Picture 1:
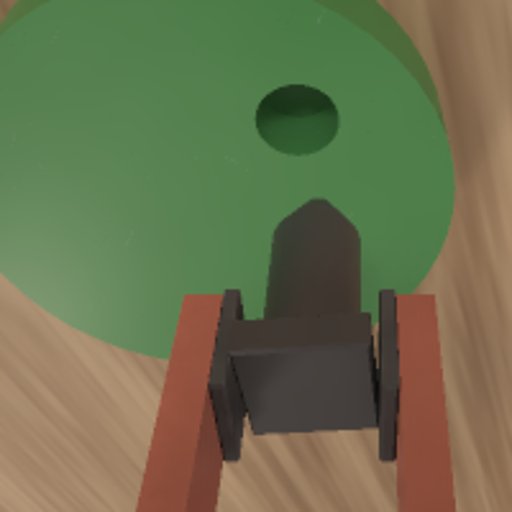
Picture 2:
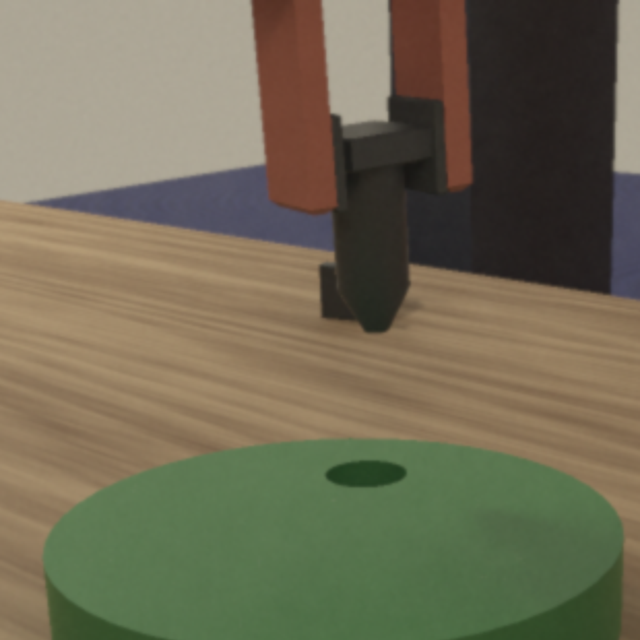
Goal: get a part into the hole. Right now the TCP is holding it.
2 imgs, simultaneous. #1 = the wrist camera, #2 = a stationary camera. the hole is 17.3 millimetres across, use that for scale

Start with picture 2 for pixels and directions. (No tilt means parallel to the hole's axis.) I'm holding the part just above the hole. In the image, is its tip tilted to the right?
Yes
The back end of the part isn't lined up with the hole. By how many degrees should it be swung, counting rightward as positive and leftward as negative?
+2°
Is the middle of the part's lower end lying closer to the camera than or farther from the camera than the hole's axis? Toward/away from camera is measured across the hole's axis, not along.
Farther
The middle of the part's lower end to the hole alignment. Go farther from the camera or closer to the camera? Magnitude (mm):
3 mm closer
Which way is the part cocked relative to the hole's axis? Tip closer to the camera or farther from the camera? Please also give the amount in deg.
1 degree farther
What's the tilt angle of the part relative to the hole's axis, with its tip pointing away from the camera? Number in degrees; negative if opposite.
1
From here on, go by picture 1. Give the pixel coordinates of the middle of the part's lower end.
(318, 209)
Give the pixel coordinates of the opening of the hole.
(297, 121)
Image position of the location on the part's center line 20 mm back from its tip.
(314, 289)
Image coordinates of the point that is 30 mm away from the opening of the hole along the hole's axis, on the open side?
(294, 215)
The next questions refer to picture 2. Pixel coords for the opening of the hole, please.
(366, 473)
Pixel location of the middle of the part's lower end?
(376, 330)
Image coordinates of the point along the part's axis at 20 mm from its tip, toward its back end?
(370, 233)
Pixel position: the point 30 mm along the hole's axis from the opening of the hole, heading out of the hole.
(361, 334)
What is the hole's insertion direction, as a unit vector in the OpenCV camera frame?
[0.04, 0.94, 0.34]
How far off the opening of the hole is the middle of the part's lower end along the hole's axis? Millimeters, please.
30 mm
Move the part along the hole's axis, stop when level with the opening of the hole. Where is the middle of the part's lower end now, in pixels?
(380, 468)
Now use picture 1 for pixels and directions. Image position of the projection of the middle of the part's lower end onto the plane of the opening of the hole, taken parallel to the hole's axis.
(318, 115)
